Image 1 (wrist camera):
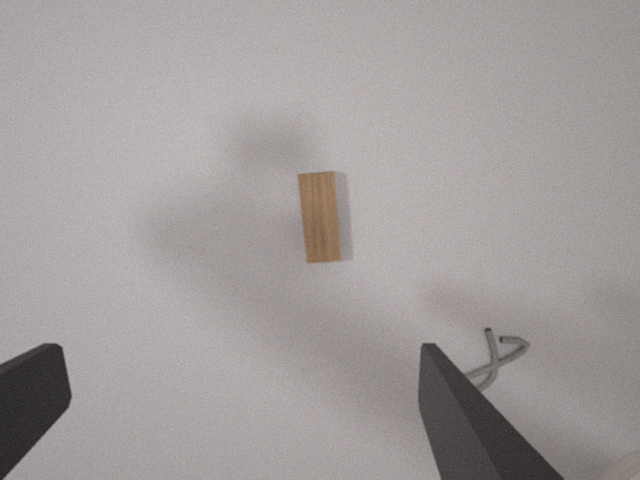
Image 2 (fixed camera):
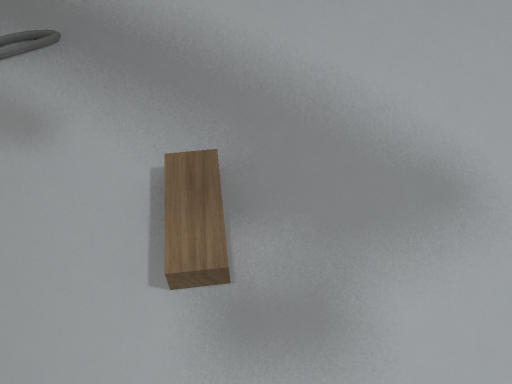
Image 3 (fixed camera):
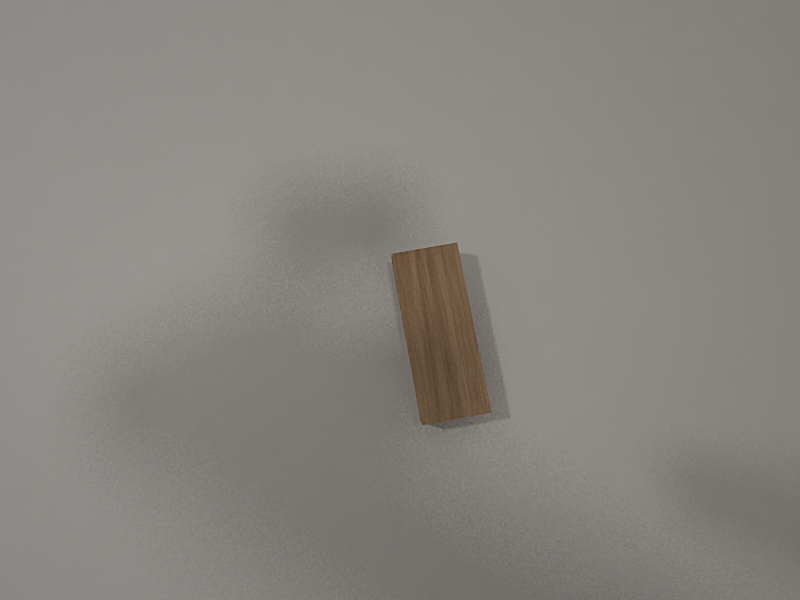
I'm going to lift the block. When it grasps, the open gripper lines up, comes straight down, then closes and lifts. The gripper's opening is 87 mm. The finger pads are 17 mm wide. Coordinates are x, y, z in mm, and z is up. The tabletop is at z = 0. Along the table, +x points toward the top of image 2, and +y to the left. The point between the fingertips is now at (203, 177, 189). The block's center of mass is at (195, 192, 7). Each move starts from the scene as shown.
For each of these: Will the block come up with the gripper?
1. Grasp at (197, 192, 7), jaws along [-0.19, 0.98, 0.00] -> Yes.
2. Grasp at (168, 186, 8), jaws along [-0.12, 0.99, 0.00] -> Yes.
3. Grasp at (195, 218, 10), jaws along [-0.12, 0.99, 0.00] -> Yes.
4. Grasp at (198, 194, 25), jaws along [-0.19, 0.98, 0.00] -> No.
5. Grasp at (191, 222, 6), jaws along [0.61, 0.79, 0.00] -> No.
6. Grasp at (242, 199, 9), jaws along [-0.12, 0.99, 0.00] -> No.
